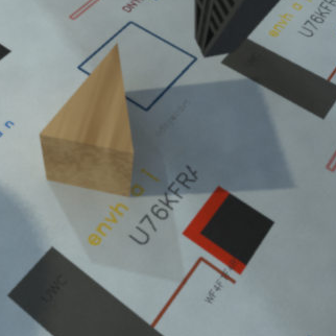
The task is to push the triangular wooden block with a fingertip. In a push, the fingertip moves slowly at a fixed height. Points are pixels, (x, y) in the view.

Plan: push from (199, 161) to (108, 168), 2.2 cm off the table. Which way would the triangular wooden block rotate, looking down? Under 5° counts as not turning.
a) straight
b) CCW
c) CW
c
